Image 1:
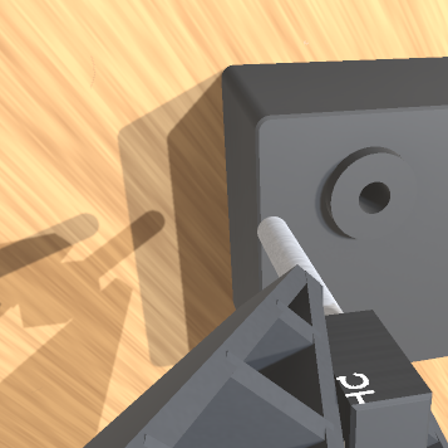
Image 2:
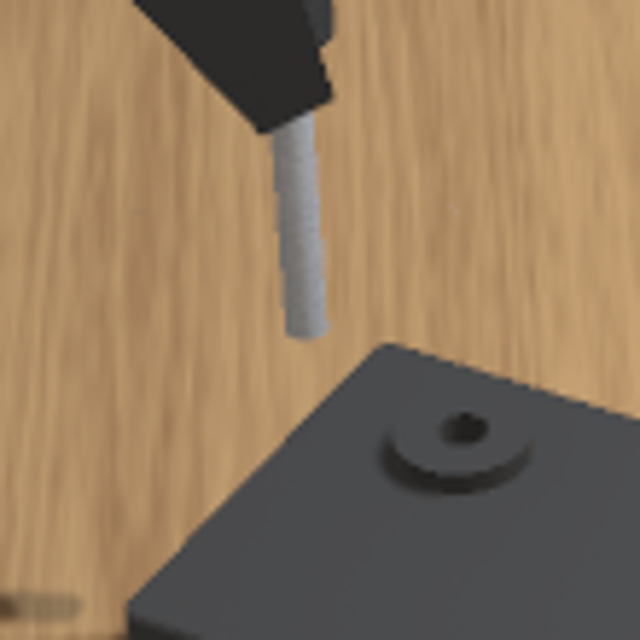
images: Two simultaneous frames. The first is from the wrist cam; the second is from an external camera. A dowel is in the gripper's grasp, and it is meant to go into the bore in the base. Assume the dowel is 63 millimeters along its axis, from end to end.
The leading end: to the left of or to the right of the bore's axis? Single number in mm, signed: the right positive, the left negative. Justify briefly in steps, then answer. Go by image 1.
Leading end at (272, 231), bore at (374, 198)
Gap along the axis ≈ 9.2 mm
Pushed straight in, it lands at (261, 209)
Its miss has a component of 114.4 px to the left
Scale that way ≈ 4.95 px/mm
Offset = 114.4 / 4.95 = 23.1 mm
Final answer: -23.1

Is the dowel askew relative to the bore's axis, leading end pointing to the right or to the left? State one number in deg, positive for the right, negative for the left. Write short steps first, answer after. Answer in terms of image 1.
Leading end at (272, 231)
50 mm back along its center line: (356, 375)
If it were straight, that would be at (366, 408)
The difference has a component of 10.6 px to the left
At about 7.74 px/mm, that's 10.6 / 7.74 = 1.4 mm
Its rear end leans asin(1.4 / 50) = 2° that way, so its leading end points to the right
Final answer: 2

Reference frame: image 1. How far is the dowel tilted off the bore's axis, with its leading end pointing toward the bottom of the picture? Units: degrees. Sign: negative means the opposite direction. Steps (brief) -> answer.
Leading end at (272, 231)
50 mm back along its center line: (356, 375)
If it were straight, that would be at (366, 408)
The difference has a component of 33.7 px toward the top of the picture
At about 6.11 px/mm, that's 33.7 / 6.11 = 5.5 mm
Its rear end leans asin(5.5 / 50) = 6° that way, so its leading end points toward the bottom of the picture
Final answer: 6
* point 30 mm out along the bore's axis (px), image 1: (437, 272)
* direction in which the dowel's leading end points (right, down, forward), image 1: [-0.28, -0.51, 0.82]
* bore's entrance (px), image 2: (462, 430)
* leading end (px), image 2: (306, 329)
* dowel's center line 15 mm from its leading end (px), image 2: (299, 230)
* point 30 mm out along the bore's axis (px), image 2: (444, 245)
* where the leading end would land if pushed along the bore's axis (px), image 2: (313, 384)
